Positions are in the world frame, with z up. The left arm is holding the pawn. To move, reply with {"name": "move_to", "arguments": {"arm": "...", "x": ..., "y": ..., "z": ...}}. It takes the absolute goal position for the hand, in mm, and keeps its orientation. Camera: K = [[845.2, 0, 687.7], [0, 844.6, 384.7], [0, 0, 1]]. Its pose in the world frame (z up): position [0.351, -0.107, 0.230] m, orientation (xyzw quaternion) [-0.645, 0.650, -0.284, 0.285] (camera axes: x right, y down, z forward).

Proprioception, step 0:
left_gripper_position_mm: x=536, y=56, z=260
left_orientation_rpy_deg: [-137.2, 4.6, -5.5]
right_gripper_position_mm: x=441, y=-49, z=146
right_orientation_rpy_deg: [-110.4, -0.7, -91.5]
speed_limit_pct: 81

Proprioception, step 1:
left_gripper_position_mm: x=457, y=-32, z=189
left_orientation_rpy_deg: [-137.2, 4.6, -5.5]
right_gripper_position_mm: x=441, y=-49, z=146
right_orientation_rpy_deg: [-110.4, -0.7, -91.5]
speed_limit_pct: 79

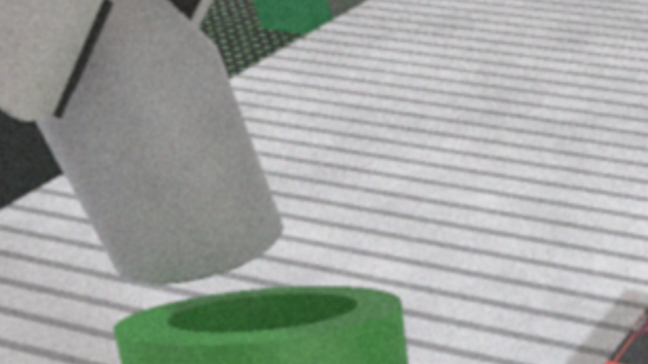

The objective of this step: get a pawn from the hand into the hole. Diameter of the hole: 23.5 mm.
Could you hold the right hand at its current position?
{"name": "move_to", "arguments": {"arm": "right", "x": 441, "y": -49, "z": 146}}
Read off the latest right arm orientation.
[-110.4, -0.7, -91.5]
